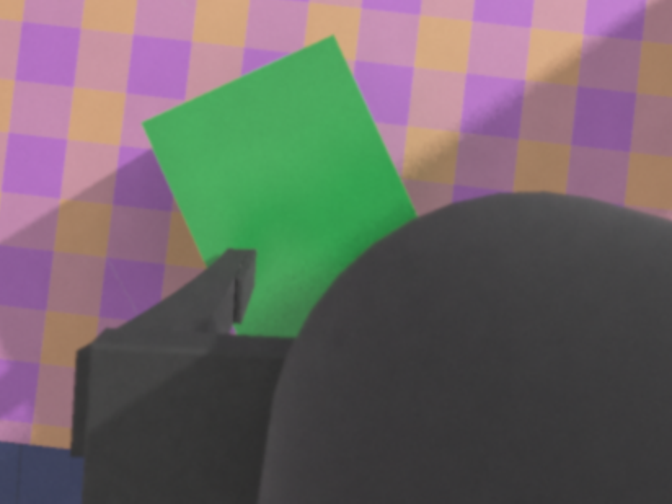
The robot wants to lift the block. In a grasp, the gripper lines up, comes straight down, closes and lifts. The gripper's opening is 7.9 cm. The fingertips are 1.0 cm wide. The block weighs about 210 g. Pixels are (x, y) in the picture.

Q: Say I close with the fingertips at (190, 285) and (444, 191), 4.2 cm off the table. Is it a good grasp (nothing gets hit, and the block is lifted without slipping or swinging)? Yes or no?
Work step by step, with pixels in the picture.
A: Way in: clear.
The fingers overlap it by 2.3 cm from their tips.
Width at the pads: 5.4 cm
Once gripped, the pads press on it about 5° from head-on.
Weight: about 210 g
Center of mass: (297, 187), 1.5 cm horizontally from the middle of where it's gripped
The pads can hold that.
Answer: Yes
